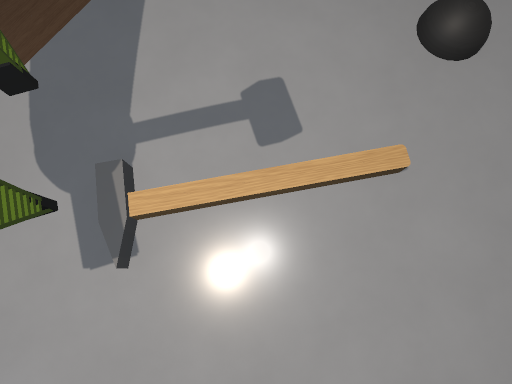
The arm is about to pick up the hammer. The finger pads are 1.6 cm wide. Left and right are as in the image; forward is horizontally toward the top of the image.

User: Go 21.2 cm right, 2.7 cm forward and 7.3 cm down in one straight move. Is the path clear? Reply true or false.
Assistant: true
